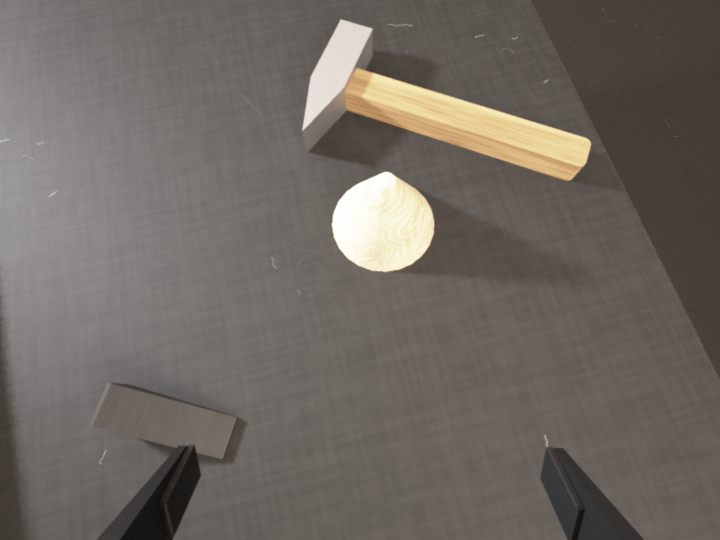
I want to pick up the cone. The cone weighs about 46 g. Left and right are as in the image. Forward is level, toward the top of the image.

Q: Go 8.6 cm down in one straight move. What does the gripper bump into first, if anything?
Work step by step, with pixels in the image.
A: Path of the gripper's tip: (369, 460) to (369, 439)
Height above the table: 12.9 cm to 4.3 cm
Nothing is in the way.
Answer: Nothing
